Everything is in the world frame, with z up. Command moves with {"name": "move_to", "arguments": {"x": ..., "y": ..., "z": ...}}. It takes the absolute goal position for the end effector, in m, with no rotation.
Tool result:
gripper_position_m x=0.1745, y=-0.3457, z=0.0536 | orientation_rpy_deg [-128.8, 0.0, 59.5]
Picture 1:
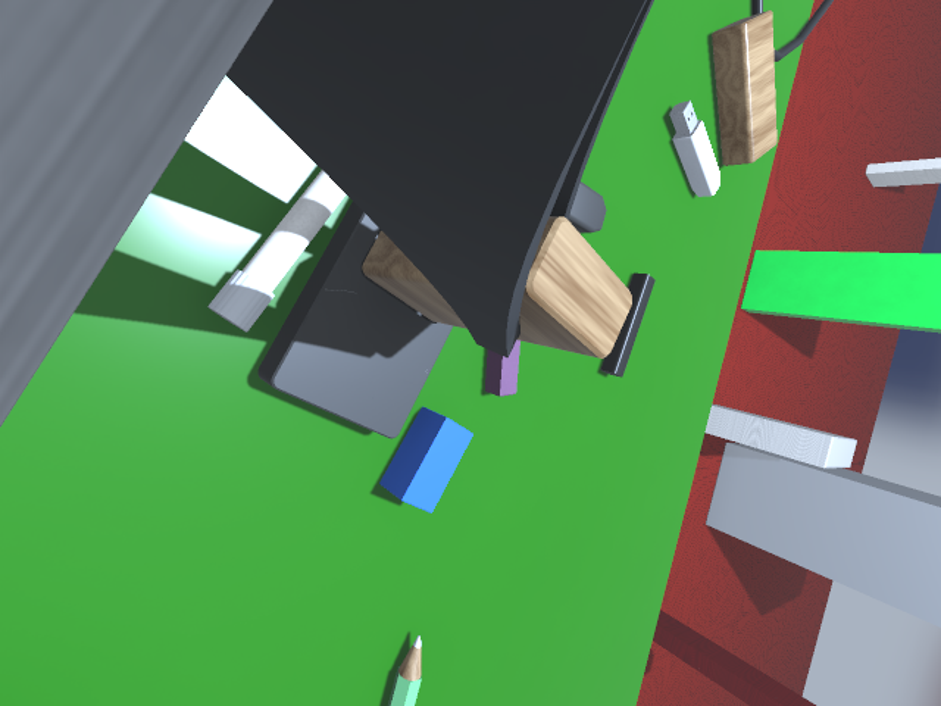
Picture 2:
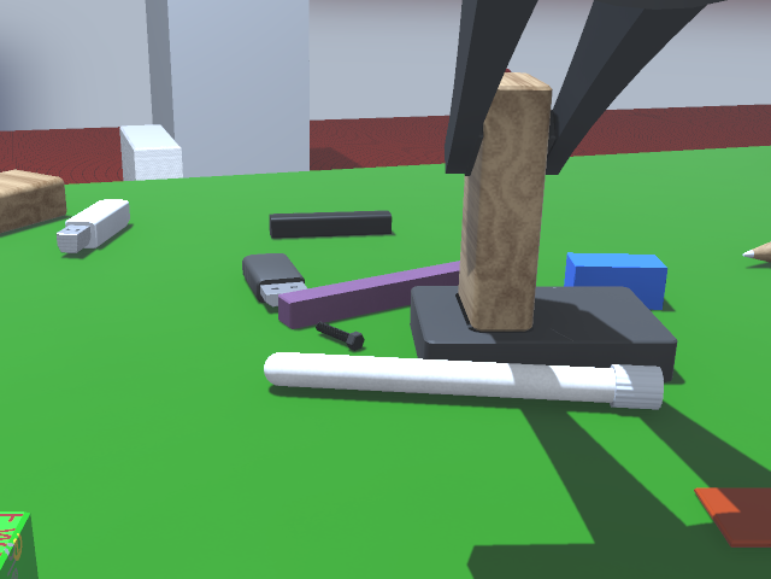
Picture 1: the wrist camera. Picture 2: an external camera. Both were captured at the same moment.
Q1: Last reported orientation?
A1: [-128.8, 0.0, 59.5]
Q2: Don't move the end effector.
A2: {"name": "move_to", "arguments": {"x": 0.1745, "y": -0.3457, "z": 0.0536}}
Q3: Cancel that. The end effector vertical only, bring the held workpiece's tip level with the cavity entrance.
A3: {"name": "move_to", "arguments": {"x": 0.1745, "y": -0.3457, "z": 0.0534}}
